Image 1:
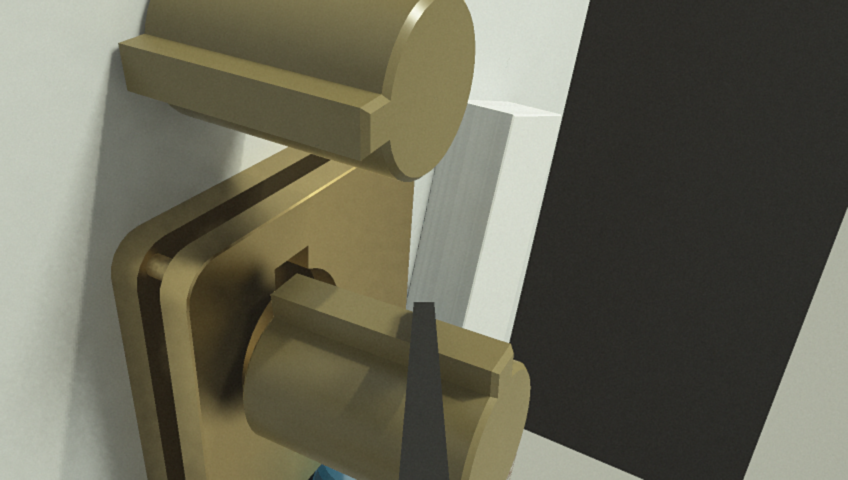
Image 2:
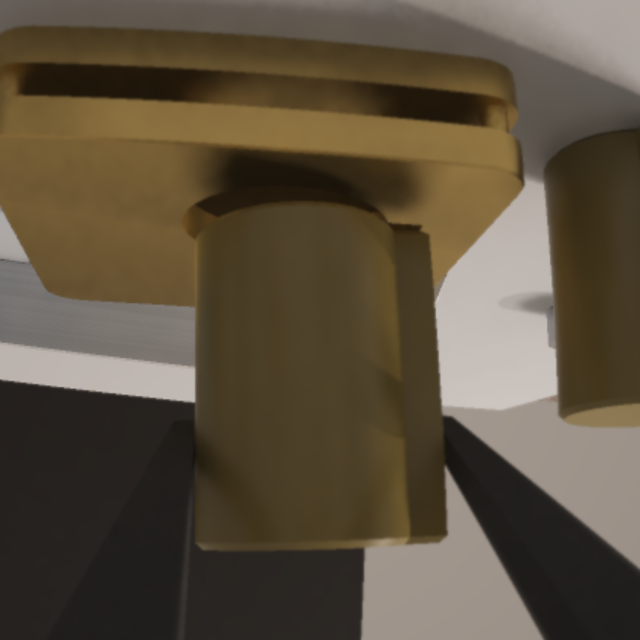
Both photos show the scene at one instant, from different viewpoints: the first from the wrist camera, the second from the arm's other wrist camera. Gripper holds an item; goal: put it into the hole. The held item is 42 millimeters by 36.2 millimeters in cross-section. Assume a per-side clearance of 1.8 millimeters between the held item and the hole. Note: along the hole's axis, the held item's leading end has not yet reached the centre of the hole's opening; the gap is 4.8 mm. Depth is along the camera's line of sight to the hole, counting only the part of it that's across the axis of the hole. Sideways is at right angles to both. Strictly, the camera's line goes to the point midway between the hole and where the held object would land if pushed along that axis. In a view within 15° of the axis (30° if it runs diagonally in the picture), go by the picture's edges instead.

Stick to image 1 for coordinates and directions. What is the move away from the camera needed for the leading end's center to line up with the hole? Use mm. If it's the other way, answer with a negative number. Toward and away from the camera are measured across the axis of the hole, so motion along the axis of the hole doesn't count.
6
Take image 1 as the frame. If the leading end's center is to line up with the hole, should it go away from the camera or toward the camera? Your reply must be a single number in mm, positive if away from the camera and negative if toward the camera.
6
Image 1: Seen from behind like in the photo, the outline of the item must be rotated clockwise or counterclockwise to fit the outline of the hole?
clockwise
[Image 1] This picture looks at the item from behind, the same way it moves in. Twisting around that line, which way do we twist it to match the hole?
Clockwise.
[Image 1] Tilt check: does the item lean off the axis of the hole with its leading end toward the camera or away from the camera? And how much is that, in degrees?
away, 2°
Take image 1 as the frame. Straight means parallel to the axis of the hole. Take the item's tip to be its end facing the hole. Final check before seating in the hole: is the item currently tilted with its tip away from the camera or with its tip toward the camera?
It is tilted with its tip 2° away from the camera.
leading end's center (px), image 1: [289, 363]
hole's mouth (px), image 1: [294, 342]
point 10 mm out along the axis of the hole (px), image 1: [326, 356]
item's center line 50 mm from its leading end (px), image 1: [477, 437]
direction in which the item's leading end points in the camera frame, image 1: [-0.88, -0.25, 0.41]
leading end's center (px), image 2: [294, 237]
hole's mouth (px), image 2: [285, 228]
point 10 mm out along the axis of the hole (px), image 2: [283, 277]
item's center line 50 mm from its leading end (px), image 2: [302, 517]
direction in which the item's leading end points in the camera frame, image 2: [-0.01, -0.96, 0.28]
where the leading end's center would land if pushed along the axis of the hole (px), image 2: [295, 212]
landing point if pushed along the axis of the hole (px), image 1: [274, 356]
